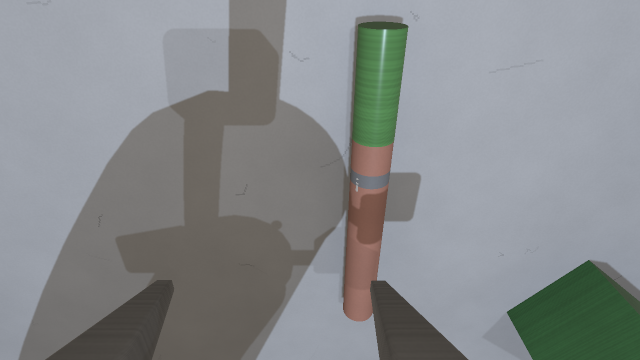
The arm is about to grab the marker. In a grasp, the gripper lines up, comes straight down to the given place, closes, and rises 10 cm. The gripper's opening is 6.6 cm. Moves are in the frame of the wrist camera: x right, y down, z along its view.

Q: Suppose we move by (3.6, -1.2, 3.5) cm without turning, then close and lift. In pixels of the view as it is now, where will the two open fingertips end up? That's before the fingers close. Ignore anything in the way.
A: (289, 232) and (441, 233)

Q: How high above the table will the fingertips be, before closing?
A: 1.4 cm

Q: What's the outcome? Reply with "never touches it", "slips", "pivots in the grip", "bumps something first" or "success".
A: slips

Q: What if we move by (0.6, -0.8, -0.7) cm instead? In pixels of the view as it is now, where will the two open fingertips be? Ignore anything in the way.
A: (182, 266) and (391, 267)

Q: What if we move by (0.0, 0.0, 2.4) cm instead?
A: (198, 266) and (362, 267)

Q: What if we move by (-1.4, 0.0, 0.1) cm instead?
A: (133, 283) and (329, 284)

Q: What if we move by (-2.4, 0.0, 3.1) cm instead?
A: (146, 263) and (304, 263)

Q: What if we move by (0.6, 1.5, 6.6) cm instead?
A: (236, 275) and (363, 275)

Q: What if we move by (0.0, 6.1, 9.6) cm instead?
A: (238, 338) and (348, 338)

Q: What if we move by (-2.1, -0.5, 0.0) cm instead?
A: (110, 268) and (308, 269)
